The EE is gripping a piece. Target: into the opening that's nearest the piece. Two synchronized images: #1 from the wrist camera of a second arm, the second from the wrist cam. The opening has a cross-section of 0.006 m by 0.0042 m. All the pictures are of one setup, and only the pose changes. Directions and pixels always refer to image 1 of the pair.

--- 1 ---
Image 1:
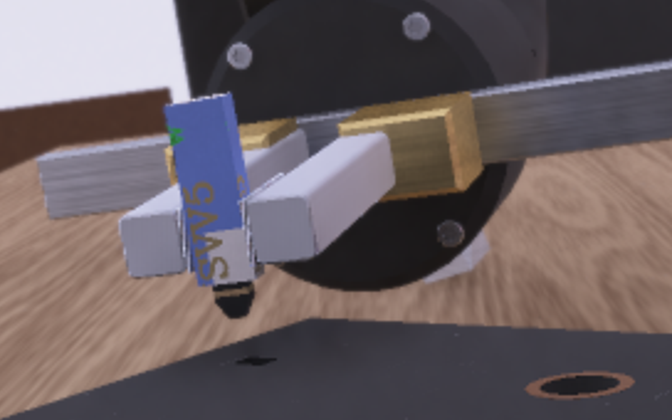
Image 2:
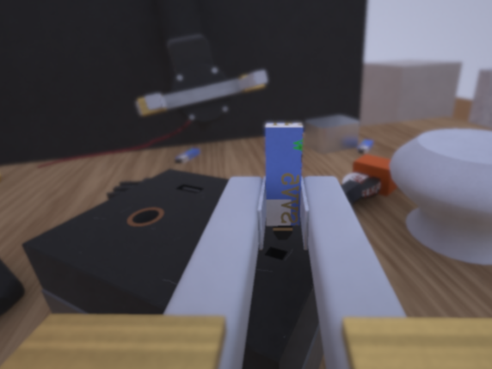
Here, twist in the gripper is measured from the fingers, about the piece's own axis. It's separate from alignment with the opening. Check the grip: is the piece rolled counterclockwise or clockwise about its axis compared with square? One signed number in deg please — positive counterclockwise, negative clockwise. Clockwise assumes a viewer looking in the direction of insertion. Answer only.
2
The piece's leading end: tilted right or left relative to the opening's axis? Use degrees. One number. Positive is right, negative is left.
3
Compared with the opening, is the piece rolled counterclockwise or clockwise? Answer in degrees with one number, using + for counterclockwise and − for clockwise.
26
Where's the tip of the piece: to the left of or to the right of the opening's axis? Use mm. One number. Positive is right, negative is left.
-1.6
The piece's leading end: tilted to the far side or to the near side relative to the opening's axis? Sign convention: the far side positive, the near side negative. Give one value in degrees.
1
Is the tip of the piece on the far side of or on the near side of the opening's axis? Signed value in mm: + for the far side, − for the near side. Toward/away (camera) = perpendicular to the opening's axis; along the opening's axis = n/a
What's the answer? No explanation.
2.1
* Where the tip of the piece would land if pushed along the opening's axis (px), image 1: (244, 359)
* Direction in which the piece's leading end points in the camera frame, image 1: [0.19, 0.97, 0.15]

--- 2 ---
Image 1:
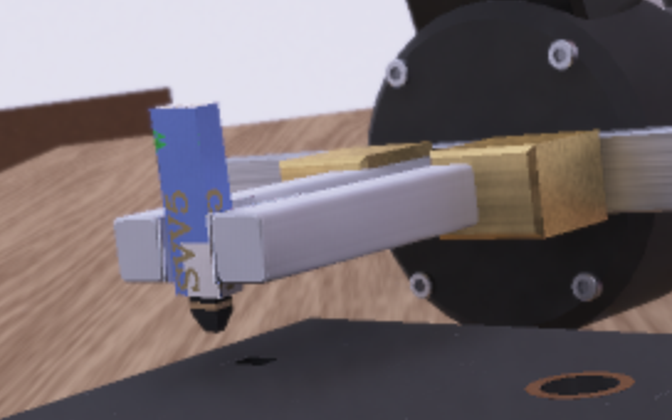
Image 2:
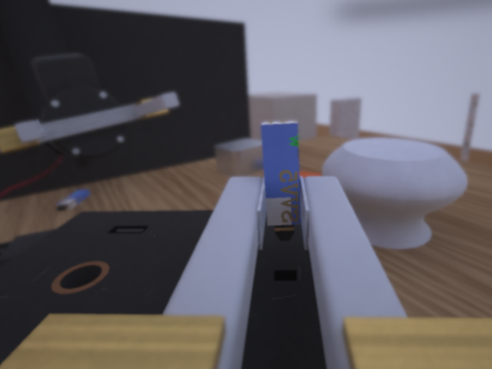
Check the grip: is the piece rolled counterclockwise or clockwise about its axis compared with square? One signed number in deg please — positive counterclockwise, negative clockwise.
0
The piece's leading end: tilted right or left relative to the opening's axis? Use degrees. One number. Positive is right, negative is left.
0
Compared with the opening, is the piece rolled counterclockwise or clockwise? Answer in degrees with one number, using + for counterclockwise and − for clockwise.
0
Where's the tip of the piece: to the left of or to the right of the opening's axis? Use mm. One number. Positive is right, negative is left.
-5.3
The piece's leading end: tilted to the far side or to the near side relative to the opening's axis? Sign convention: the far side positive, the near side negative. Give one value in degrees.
3
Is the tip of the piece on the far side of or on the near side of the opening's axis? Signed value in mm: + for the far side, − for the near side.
-5.1
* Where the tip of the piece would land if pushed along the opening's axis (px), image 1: (220, 373)
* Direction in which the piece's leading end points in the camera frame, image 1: [0.14, 0.97, 0.18]
